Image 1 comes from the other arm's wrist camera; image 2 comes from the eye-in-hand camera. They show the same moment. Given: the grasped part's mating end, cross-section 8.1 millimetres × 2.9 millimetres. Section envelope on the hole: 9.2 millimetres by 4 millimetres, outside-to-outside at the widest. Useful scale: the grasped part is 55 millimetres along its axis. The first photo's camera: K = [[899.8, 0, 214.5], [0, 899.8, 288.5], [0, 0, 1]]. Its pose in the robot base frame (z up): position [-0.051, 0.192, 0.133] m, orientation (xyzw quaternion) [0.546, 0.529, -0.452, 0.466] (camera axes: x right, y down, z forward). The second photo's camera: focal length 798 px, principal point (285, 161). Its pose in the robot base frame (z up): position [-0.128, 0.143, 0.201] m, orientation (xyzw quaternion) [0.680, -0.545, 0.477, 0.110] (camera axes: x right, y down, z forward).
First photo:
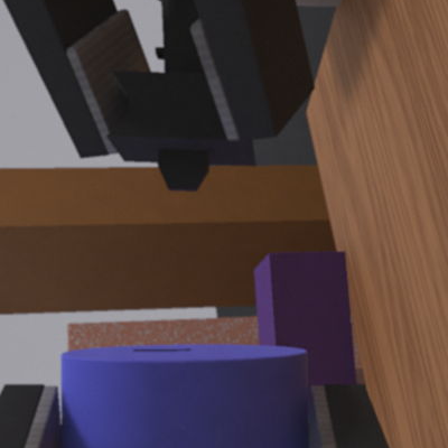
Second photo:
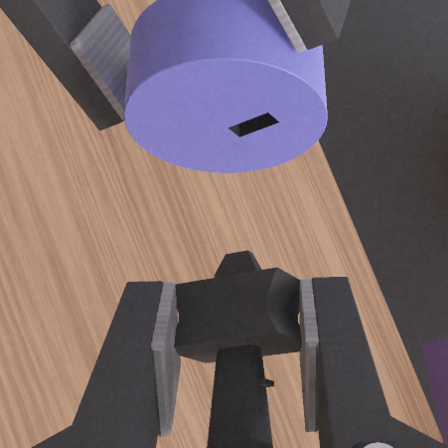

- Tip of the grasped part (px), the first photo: (182, 190)
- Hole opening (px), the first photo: (162, 350)
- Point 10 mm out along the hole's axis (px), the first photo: (161, 287)
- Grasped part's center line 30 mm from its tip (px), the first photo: (193, 10)
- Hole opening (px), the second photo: (253, 125)
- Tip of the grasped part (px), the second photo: (238, 253)
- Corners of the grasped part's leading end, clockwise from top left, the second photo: (225, 254), (247, 250), (252, 252), (229, 256)
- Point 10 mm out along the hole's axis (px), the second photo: (254, 170)
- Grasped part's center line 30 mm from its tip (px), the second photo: (239, 433)
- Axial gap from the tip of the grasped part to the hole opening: 26 mm
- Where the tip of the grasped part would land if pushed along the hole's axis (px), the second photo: (238, 130)
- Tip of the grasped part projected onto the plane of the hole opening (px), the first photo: (183, 349)
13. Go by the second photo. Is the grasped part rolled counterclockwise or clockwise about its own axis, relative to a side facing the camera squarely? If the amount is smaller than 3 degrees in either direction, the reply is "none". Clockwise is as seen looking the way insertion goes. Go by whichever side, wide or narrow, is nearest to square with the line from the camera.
Counterclockwise
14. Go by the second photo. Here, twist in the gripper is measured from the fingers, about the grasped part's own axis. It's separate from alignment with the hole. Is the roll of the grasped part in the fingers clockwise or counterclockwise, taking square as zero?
Counterclockwise
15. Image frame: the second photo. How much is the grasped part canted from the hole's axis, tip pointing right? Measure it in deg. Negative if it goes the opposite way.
0
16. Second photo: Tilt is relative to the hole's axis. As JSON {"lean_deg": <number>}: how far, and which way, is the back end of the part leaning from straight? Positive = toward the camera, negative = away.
{"lean_deg": -7}
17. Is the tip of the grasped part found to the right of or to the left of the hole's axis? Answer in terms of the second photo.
Left
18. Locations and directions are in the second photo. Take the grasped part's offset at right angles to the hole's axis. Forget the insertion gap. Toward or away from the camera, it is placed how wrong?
Too far away from the camera
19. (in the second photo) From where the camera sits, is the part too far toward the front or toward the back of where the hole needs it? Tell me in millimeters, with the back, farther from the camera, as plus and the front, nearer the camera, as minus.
+2 mm
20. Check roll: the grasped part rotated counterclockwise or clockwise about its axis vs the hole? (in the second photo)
Clockwise
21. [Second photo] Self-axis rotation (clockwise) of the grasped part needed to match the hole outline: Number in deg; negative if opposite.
-6
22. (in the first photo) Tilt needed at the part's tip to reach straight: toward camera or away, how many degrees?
Away, 6°
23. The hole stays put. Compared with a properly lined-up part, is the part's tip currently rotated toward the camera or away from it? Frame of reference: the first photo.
The tip is rotated 6° toward the camera.
